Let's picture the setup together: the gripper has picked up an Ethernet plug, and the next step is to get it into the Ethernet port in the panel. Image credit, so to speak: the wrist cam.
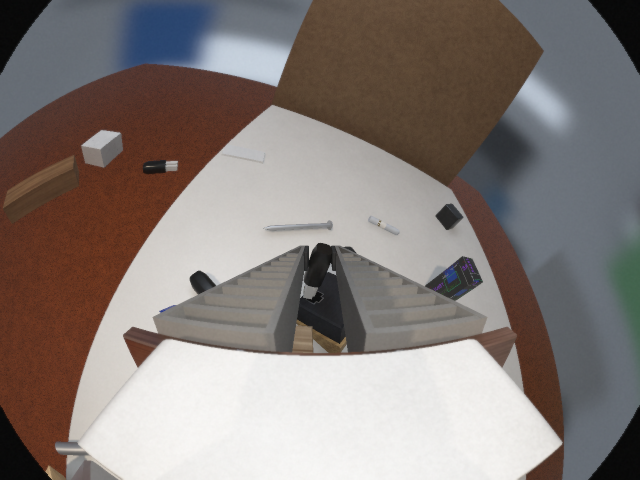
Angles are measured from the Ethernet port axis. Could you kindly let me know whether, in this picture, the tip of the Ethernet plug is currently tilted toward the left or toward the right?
The tip is tilted toward the left.

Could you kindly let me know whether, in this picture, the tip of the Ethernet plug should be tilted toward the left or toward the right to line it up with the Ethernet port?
The tip should be tilted toward the right.

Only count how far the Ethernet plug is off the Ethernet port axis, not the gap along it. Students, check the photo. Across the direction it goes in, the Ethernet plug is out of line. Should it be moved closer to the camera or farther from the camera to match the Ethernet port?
Closer

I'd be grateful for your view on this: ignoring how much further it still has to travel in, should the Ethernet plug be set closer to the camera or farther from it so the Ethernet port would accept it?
closer

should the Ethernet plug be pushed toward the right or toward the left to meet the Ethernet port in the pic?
toward the right

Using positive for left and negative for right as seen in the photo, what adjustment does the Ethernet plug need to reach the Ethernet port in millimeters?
-6 mm

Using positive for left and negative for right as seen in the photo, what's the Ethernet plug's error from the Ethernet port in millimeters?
+6 mm

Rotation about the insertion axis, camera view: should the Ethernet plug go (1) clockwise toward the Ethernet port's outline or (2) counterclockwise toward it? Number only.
1

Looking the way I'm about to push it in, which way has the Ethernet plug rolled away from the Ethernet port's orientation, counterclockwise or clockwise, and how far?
Counterclockwise, 35°.
